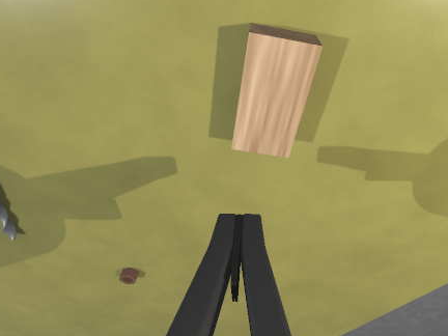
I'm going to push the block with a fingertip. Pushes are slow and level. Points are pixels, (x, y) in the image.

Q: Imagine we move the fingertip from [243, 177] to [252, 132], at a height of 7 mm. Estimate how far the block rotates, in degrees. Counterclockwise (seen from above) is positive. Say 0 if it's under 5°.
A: 0
